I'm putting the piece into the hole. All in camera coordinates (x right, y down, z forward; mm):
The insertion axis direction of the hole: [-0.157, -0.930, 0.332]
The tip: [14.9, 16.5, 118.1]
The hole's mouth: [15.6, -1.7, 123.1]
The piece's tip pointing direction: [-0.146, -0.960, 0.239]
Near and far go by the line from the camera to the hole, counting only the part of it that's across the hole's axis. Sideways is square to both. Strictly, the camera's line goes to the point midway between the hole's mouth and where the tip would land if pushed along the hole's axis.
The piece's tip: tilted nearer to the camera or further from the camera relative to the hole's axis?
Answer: nearer

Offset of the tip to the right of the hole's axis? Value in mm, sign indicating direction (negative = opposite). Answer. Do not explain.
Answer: -4

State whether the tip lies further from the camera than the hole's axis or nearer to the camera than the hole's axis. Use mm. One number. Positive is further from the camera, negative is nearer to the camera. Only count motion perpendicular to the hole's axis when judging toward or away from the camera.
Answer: +1

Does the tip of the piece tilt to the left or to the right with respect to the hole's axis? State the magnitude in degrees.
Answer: right, 2 degrees
